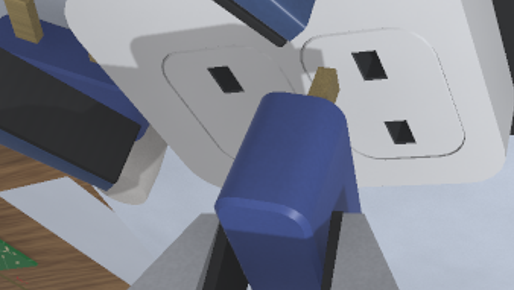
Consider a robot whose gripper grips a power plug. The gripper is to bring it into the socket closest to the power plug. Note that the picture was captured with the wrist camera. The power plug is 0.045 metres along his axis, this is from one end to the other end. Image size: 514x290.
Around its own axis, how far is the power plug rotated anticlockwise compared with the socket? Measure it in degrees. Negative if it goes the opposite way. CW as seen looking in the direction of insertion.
-16
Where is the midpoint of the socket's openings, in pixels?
[385, 101]
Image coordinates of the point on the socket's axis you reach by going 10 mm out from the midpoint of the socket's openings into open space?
[376, 131]
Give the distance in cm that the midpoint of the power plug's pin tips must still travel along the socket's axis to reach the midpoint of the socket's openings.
0.69 cm
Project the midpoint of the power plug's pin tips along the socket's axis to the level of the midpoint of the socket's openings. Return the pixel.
[343, 91]
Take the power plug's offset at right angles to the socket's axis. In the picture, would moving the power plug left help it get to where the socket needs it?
No
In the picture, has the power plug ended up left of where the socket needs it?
Yes
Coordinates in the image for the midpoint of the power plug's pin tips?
[336, 111]
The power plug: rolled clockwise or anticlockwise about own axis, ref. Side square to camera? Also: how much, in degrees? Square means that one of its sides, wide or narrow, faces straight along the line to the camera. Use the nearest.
20 degrees anticlockwise
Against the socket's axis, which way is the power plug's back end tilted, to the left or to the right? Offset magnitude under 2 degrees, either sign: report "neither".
neither
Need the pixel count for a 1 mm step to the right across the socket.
4.2
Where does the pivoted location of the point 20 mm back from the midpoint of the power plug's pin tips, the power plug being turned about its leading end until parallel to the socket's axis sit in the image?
[312, 177]
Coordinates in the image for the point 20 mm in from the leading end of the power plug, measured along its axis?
[312, 177]
